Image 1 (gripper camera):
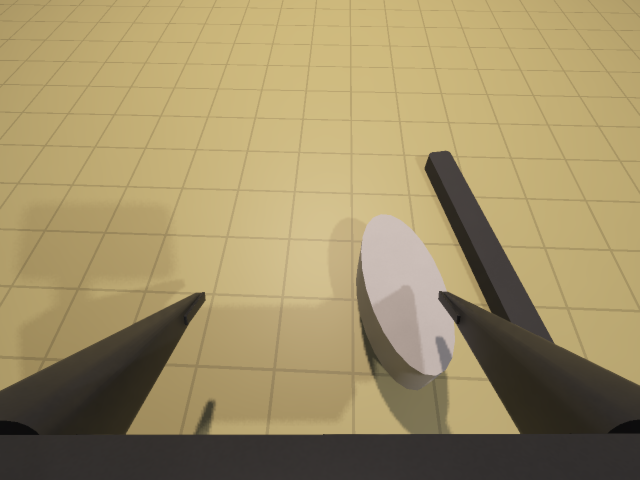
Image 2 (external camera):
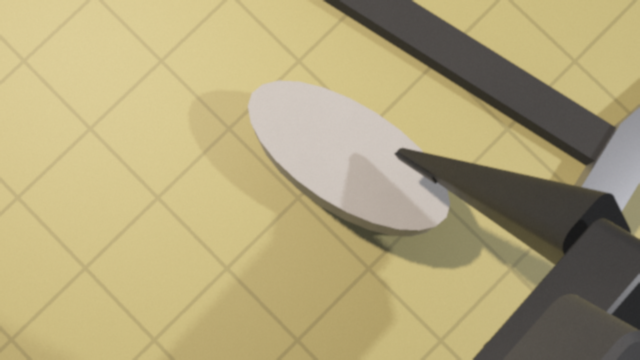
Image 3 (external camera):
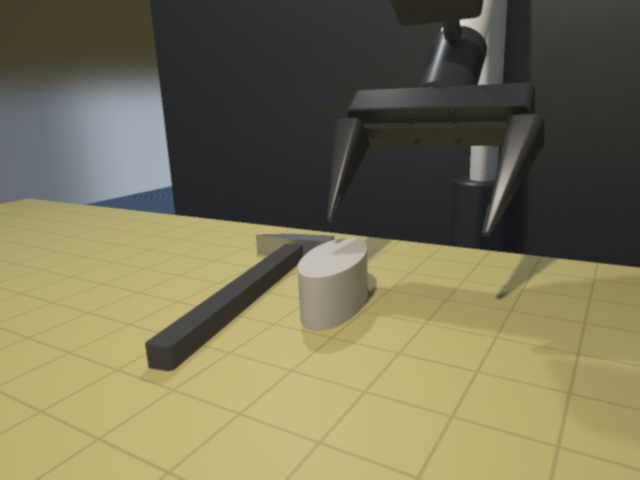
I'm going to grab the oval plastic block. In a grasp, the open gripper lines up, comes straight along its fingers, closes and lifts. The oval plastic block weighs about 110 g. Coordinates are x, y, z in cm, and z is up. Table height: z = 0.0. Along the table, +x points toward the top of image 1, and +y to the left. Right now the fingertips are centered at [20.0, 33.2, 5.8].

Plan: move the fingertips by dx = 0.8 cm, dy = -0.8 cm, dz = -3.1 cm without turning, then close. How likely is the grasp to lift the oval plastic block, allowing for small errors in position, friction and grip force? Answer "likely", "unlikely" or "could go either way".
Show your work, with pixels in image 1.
Open fingertips: [237, 306] and [433, 305]
Their height above the table: 2.7 cm
Way in: a finger hits the oval plastic block at [445, 325].
Answer: unlikely

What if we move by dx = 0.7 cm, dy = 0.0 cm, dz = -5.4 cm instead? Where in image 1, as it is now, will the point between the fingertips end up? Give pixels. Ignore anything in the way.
[321, 321]

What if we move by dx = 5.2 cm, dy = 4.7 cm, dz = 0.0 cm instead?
[236, 208]

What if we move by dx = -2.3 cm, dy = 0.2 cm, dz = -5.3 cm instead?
[319, 372]
